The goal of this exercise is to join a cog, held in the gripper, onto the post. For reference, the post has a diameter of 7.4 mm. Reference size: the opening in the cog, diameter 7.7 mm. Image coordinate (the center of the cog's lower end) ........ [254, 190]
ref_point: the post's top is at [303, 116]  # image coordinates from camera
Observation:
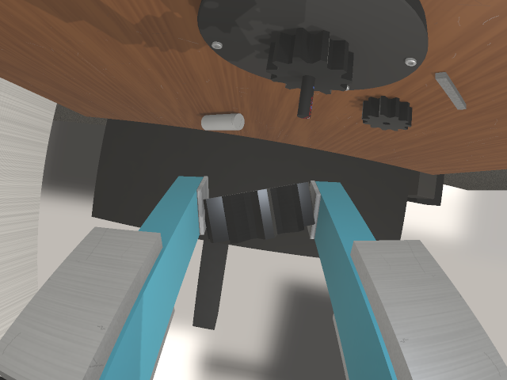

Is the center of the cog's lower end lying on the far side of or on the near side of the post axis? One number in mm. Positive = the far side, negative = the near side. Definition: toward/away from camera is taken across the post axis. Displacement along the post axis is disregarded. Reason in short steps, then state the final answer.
Leading end at [254, 190], post at [303, 116]
Gap along the axis ≈ 43.7 mm
Pushed straight on, it lands at [270, 97]
Its miss has a component of 13.5 px to the near side
Scale that way ≈ 0.6 px/mm
Offset = 13.5 / 0.6 = 22.5 mm
Answer: -22.5
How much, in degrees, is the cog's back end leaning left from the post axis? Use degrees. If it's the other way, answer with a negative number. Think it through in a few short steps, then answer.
Leading end at [254, 190]
10 mm back along its center line: [258, 212]
If it were straight, that would be at [251, 212]
The difference has a component of 7.2 px right
At about 2.23 px/mm, that's 7.2 / 2.23 = 3.2 mm
Its back end leans asin(3.2 / 10) = 19° that way, so its leading end points left
Answer: -19
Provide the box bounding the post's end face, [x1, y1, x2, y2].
[297, 114, 310, 118]
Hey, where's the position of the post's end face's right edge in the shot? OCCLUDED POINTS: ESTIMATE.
[310, 117]
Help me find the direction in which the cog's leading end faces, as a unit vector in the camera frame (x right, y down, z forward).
[-0.17, -0.99, 0.00]
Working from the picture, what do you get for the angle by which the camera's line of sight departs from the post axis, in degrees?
74
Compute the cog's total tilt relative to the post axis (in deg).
19
